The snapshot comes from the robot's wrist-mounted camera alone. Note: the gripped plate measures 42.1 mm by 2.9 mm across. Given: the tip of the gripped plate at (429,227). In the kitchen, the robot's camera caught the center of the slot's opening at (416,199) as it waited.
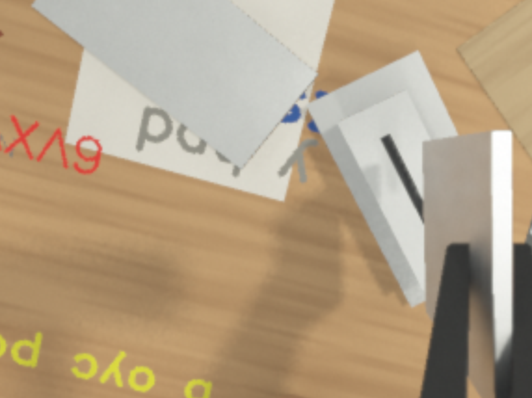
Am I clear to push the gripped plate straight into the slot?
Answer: Not yet. Swing the gripped plate's back end 5° left and 5° toward the bottom of the picture, pivoting on its tip. Twist it 25° counterclockwise, as seen from its back end. Shift the gripped plate 2.1 mm left and 0.6 mm toward the top of the picture. Then guide it straight in.
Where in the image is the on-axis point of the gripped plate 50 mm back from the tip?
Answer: (464,251)
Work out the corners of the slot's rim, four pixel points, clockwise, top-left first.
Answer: (379,138), (389,133), (452,258), (442,263)
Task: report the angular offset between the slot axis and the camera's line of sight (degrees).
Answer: 8°
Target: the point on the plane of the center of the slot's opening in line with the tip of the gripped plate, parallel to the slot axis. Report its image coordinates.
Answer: (423,201)
